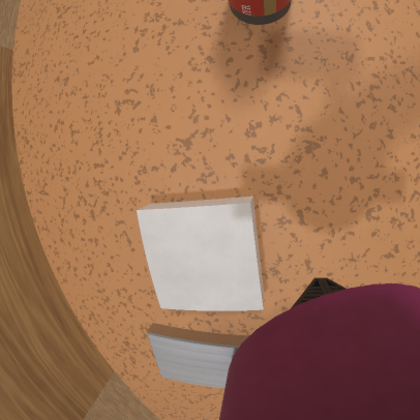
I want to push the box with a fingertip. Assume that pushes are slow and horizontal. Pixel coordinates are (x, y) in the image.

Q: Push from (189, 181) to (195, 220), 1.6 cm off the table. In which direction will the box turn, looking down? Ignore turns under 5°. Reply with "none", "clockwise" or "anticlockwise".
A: none
